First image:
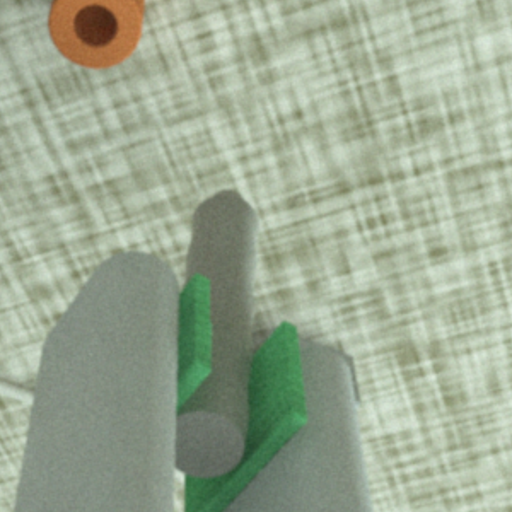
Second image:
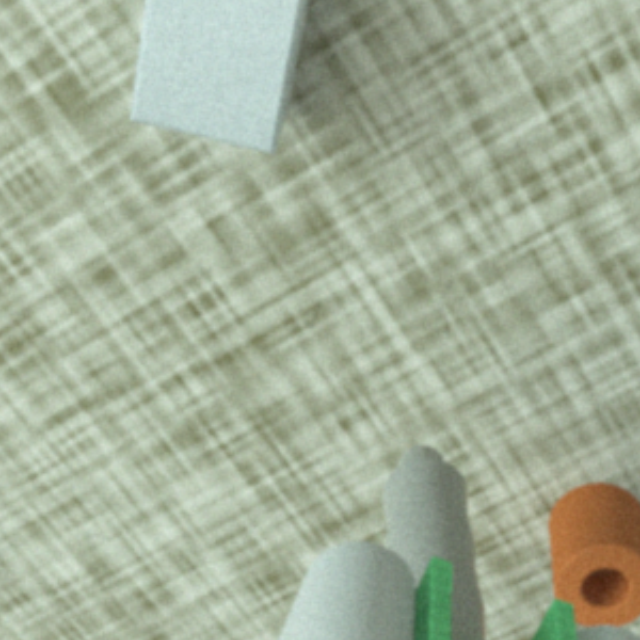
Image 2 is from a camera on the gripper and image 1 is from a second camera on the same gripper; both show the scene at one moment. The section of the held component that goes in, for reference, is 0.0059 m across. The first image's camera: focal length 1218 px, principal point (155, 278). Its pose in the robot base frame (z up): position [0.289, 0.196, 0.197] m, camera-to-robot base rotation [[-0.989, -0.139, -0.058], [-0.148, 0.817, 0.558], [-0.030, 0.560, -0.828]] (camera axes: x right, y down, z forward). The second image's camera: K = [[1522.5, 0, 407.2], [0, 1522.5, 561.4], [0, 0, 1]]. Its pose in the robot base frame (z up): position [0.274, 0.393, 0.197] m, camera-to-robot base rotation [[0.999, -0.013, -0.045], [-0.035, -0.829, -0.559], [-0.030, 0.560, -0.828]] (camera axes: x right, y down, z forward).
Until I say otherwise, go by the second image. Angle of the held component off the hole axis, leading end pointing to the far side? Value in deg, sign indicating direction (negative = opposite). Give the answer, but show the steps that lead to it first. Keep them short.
If it were straight, the held component would be seen about 30° from end-on
It's seen about 33° from end-on
Its tail end leans 33 - 30 = 3° to the far side, so its leading end points to the near side
Final answer: -3
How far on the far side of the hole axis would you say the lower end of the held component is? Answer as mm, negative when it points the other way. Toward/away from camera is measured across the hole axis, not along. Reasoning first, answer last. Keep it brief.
The second image: leading end at (421, 460), hole at (605, 589)
The first image: leading end at (227, 202), hole at (94, 26)
Let g be the gap along the axis, d the offset away from the second image's camera, and s the offset to the right in the second image
s ≈ -23.7 mm
In the second image it looks -19.6 mm out along the axis: 0.58 g + 0.81 d + 0.08 s = -19.6
In the first image it looks 23.2 mm out along the axis: 0.39 g - 0.92 d + 0.09 s = 23.2
Solving: g = 5.0 mm, d = -25.4 mm
Final answer: -25.4
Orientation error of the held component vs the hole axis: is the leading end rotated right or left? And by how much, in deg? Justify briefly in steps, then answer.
Leading end at (421, 460)
20 mm back along its center line: (430, 551)
If it were straight, that would be at (417, 545)
The difference has a component of 12.6 px right
At about 8.43 px/mm, that's 12.6 / 8.43 = 1.5 mm
Its tail end leans asin(1.5 / 20) = 4° that way, so its leading end points left
Final answer: 4° left
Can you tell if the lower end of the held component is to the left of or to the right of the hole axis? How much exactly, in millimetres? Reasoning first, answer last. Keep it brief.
Leading end at (421, 460), hole at (605, 589)
Gap along the axis ≈ 5.1 mm
Pushed straight in, it lands at (422, 440)
Its miss has a component of 174.9 px left
Scale that way ≈ 7.37 px/mm
Offset = 174.9 / 7.37 = 23.7 mm
Final answer: 23.7 mm left
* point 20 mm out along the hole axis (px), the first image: (84, 81)
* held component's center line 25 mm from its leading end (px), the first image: (219, 281)
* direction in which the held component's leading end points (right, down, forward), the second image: [-0.05, -0.59, 0.80]
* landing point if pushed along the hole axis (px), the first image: (227, 186)
